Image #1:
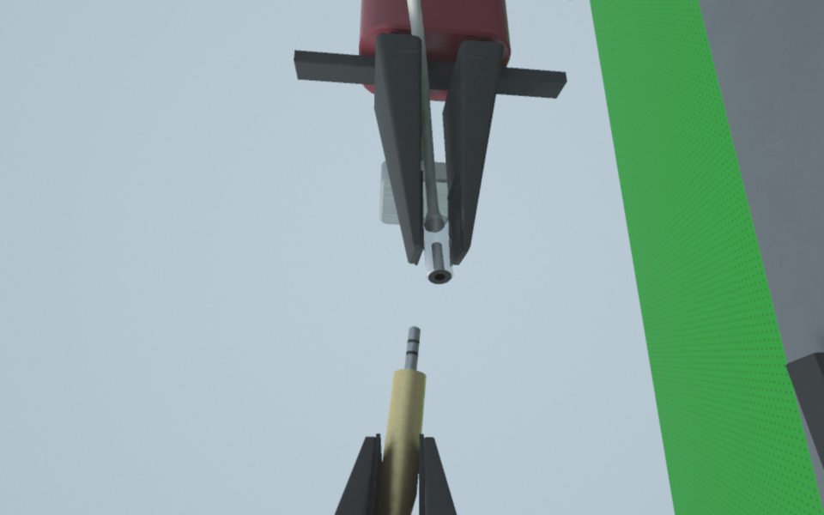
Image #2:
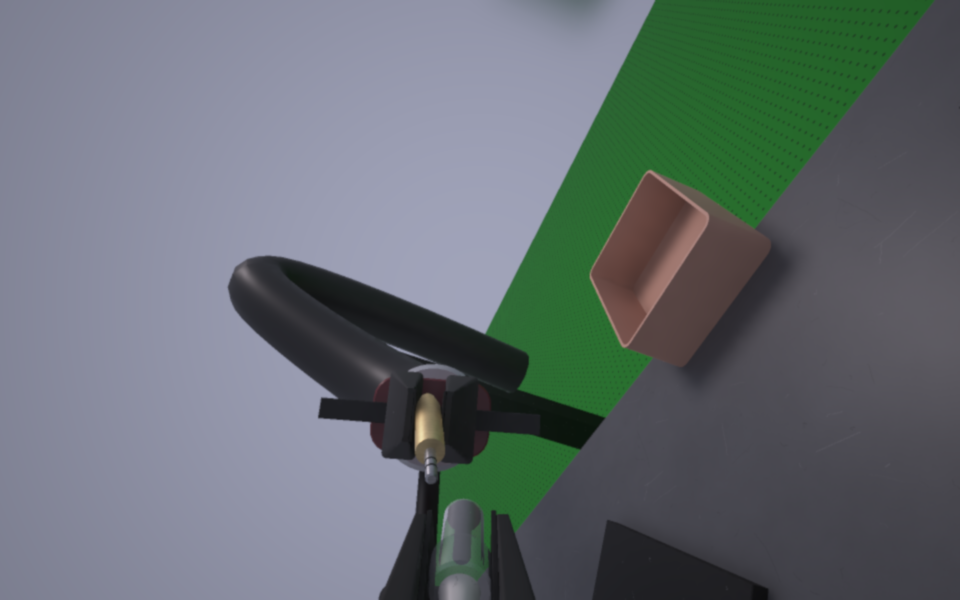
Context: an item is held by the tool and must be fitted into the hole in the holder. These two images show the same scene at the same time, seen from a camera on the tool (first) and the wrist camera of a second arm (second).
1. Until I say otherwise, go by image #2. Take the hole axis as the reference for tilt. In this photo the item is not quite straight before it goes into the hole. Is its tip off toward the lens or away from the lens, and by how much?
Away from the lens, 5°
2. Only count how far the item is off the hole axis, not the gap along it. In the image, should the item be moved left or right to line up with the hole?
Right
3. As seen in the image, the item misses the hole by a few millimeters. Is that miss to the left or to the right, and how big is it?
To the left, 9.2 mm
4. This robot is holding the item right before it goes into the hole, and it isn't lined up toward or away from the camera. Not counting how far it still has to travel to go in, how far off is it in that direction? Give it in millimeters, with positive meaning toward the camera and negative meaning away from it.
-3.1 mm
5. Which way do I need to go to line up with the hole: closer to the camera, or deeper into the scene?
Closer to the camera.
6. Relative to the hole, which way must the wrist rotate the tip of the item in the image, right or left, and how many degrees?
Left, 8 degrees
